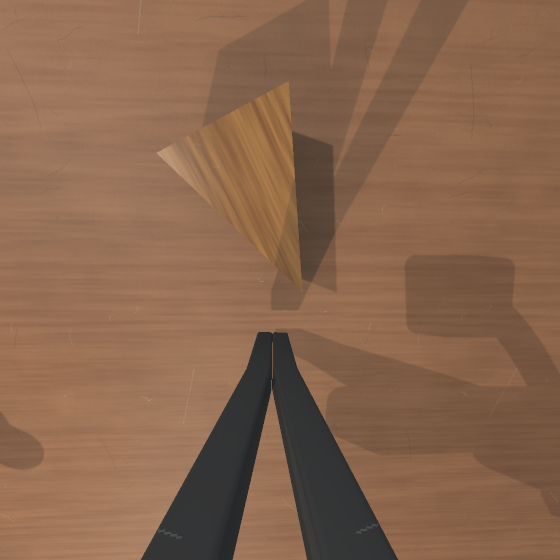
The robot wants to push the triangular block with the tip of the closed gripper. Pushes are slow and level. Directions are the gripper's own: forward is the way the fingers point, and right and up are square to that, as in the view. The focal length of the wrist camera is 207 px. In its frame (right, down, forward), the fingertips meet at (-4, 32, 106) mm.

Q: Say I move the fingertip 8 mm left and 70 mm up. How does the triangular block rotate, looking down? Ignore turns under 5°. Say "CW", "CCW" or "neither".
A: CCW
